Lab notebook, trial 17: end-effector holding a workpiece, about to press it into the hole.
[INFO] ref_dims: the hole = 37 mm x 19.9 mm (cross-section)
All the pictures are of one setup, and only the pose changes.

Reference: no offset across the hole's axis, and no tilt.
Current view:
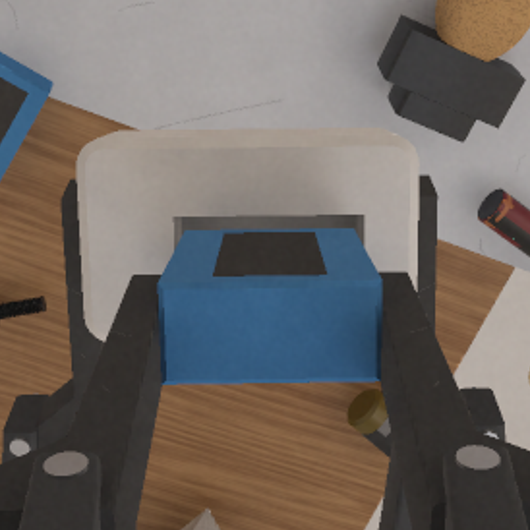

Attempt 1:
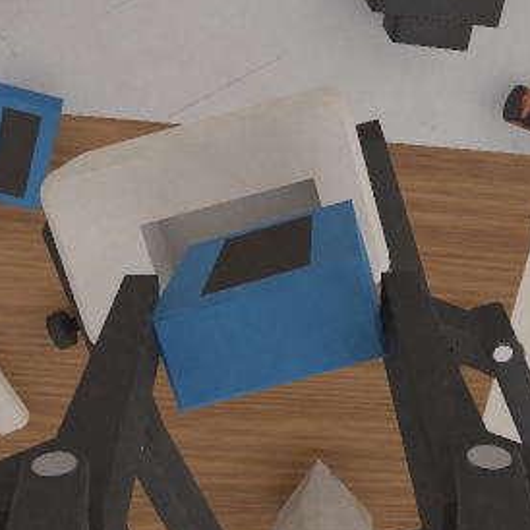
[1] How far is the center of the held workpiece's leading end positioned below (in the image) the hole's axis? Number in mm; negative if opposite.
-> -0.6

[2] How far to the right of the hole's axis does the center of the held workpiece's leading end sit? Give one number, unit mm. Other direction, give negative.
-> +9.0
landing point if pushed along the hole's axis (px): (283, 245)

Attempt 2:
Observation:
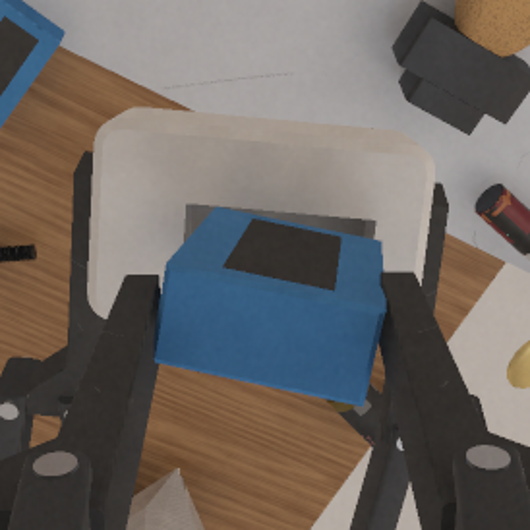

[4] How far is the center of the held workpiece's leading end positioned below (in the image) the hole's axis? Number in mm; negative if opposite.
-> -0.7

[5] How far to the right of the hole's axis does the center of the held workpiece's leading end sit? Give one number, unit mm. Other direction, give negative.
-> +2.8
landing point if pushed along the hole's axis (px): (291, 258)

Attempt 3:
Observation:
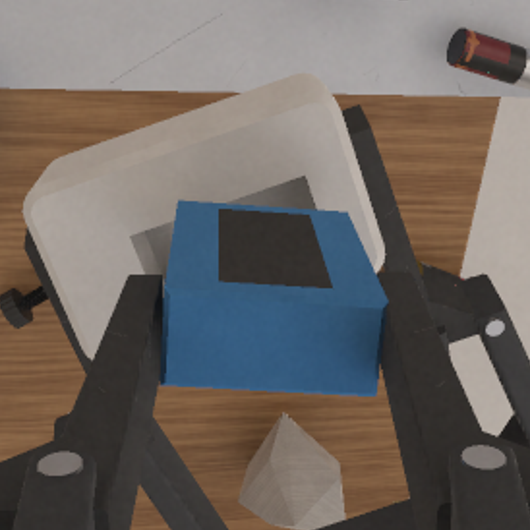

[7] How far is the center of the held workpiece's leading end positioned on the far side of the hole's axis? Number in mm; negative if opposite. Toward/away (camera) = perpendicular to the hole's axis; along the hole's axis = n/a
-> -3.6

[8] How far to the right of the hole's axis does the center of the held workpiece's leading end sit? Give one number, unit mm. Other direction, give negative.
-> +5.3
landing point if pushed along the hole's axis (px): (258, 232)

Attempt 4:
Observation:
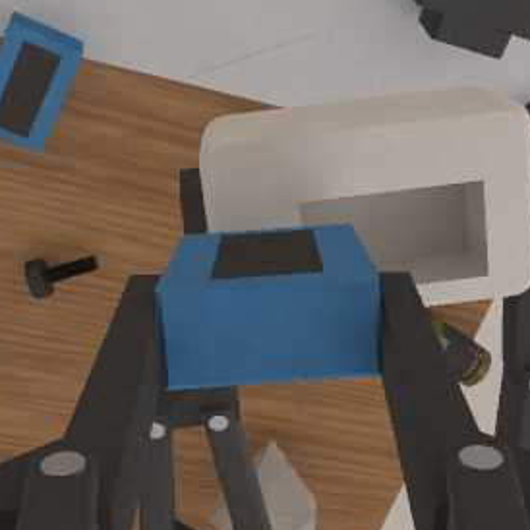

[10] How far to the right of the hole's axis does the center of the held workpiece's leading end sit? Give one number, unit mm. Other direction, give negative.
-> -25.1
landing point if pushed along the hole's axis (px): (268, 257)
